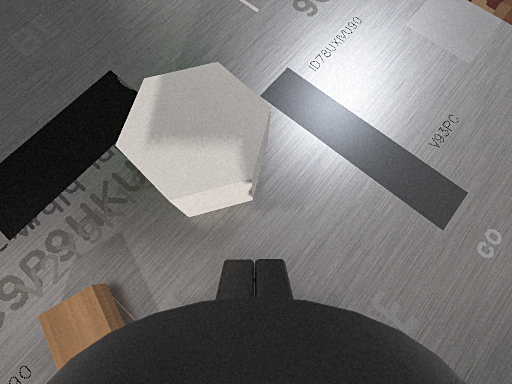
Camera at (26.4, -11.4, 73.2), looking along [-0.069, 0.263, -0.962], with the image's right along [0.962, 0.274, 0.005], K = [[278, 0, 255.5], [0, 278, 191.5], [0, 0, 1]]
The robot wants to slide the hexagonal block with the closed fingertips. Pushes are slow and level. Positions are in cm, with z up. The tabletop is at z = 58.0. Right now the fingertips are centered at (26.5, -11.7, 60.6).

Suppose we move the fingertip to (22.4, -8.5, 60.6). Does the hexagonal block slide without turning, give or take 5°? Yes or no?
No

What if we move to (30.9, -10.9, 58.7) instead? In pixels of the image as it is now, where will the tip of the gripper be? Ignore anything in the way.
(344, 286)
